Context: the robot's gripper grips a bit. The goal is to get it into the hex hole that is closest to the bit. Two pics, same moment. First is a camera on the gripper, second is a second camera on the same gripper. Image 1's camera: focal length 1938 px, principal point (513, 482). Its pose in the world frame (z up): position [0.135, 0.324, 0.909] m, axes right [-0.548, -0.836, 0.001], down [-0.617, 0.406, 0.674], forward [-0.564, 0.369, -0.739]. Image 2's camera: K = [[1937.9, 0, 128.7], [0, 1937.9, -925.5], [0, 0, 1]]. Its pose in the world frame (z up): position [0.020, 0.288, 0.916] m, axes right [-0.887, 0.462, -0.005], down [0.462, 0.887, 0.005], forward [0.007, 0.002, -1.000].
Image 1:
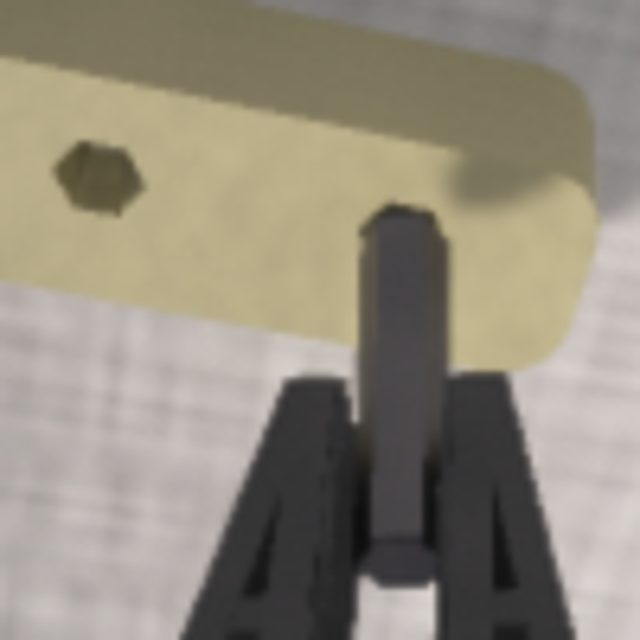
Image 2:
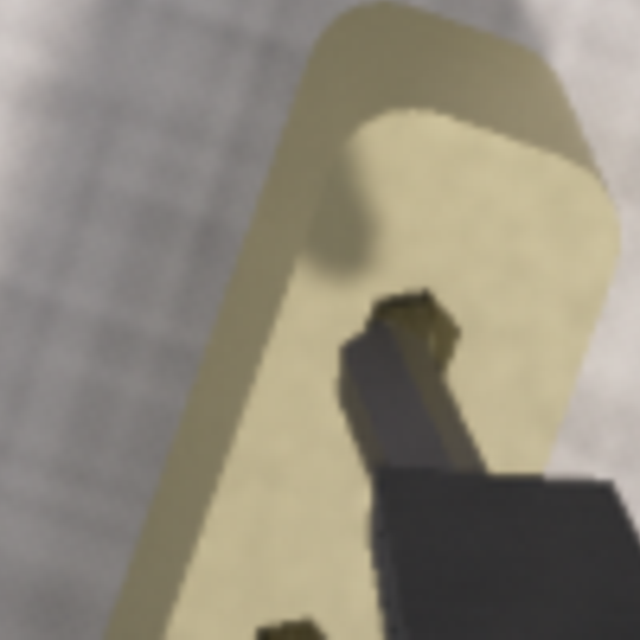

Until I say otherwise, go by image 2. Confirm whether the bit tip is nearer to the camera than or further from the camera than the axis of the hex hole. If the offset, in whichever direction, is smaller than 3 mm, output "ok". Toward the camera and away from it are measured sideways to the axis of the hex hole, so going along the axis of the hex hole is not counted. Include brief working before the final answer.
Image 2: tip at (380, 365), hex hole at (409, 339)
Image 1: tip at (405, 239), hex hole at (402, 238)
Let g be the gap along the axis, d the offset away from image 2's camera, and s the offset to the right in image 2
s ≈ -2.8 mm
In image 2 it looks 1.3 mm out along the axis: 0.56 g + 0.83 d + 0.01 s = 1.3
In image 1 it looks 0.3 mm across the axis (right is positive): -0.92 d + 0.38 s = 0.3
Solving: g = 4.6 mm, d = -1.5 mm
Answer: ok
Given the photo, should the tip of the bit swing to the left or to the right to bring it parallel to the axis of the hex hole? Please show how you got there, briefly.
Tip at (380, 365)
10 mm back along its center line: (417, 451)
If it were straight, that would be at (396, 453)
The difference has a component of 21.3 px to the right
At about 13.15 px/mm, that's 21.3 / 13.15 = 1.6 mm
Its back end leans asin(1.6 / 10) = 9° that way, so its tip points to the left
Answer: right
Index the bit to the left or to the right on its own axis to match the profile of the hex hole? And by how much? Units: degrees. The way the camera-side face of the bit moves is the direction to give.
right, 16°
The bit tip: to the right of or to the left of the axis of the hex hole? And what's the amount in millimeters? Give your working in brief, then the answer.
Tip at (380, 365), hex hole at (409, 339)
Gap along the axis ≈ 4.6 mm
Pushed straight in, it lands at (373, 328)
Its miss has a component of 33.6 px to the left
Scale that way ≈ 11.98 px/mm
Offset = 33.6 / 11.98 = 2.8 mm
Answer: left, 2.8 mm
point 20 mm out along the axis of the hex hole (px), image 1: (393, 368)
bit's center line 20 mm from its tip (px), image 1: (403, 400)
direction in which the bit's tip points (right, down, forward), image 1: [-0.03, -0.78, 0.62]
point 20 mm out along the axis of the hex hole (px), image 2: (447, 518)
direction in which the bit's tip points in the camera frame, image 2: [-0.16, 0.00, 0.99]
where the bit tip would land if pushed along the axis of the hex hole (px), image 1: (407, 212)
